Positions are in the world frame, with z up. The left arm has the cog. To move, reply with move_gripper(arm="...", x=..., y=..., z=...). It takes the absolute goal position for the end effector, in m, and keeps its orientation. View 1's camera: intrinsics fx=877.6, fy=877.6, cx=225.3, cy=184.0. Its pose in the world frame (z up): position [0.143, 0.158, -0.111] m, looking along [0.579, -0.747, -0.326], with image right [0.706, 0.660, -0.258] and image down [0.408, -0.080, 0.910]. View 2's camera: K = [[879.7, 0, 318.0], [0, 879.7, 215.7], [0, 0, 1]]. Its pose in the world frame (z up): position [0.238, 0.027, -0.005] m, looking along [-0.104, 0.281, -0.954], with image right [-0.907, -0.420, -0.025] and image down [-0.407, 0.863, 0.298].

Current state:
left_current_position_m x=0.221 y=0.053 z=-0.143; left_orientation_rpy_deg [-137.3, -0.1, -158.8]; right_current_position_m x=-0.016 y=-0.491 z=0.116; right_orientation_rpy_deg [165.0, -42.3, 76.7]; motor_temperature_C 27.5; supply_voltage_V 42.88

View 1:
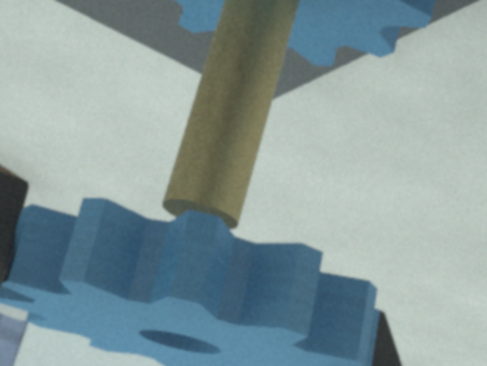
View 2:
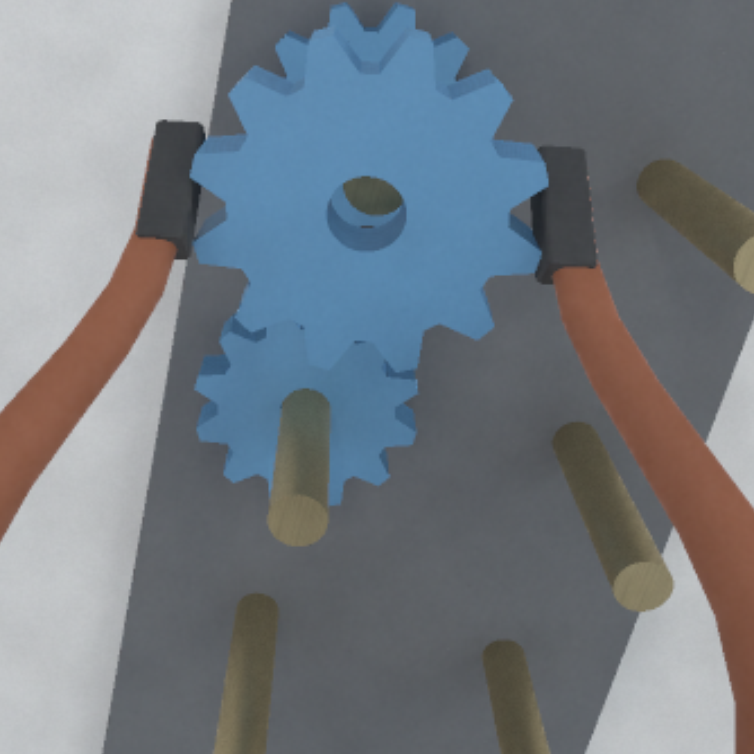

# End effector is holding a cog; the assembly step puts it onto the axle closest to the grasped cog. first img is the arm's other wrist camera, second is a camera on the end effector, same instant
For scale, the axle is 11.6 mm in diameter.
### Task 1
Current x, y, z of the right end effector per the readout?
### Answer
x=-0.016 y=-0.491 z=0.116
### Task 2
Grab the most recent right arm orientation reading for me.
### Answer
[165.0, -42.3, 76.7]
